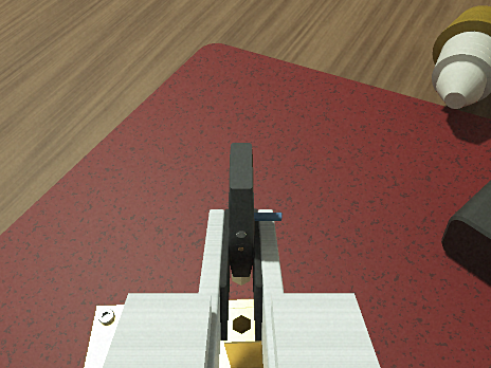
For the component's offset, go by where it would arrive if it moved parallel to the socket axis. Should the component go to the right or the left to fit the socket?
It should go to the left.

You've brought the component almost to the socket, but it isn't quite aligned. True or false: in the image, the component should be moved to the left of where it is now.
True

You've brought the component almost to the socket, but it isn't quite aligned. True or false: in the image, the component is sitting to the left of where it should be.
False

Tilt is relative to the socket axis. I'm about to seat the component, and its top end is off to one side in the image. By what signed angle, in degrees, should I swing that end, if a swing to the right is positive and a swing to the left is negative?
-5°
